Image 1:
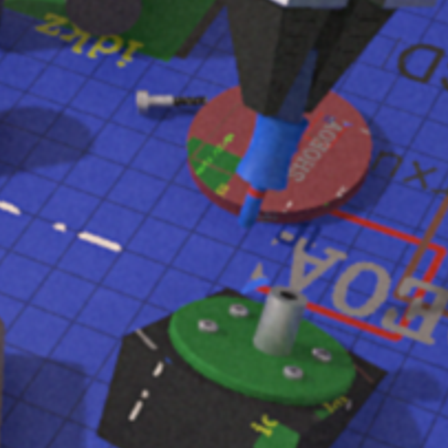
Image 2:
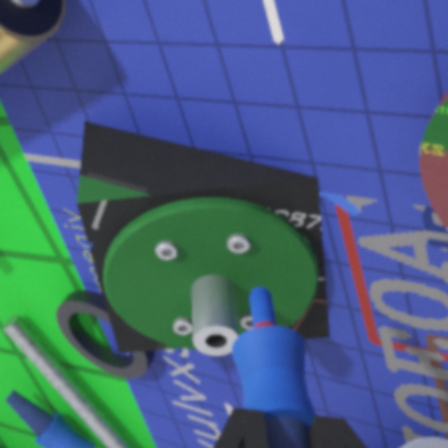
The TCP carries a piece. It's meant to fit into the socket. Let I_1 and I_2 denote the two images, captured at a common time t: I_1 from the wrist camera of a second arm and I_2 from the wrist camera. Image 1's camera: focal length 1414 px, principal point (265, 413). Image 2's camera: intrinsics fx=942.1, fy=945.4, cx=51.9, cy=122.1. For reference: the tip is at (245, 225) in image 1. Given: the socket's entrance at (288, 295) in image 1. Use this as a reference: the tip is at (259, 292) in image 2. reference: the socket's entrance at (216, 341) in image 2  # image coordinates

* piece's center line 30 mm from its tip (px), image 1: (291, 93)
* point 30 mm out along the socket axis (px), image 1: (334, 161)
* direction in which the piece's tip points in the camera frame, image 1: [-0.32, 0.83, 0.46]
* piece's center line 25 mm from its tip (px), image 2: (281, 430)
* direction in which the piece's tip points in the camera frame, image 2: [0.05, -0.63, 0.77]
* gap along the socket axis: 5.5 mm
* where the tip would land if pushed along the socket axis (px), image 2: (256, 267)
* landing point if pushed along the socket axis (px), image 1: (237, 249)

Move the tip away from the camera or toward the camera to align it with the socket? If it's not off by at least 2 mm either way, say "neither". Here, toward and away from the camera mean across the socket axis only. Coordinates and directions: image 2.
away

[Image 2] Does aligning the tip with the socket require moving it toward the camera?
no

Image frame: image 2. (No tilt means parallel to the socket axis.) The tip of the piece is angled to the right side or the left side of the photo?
It is angled to the left side.

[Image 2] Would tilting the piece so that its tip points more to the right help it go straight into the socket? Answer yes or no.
yes

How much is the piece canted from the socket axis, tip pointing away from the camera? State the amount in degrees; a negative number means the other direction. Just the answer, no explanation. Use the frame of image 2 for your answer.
-1
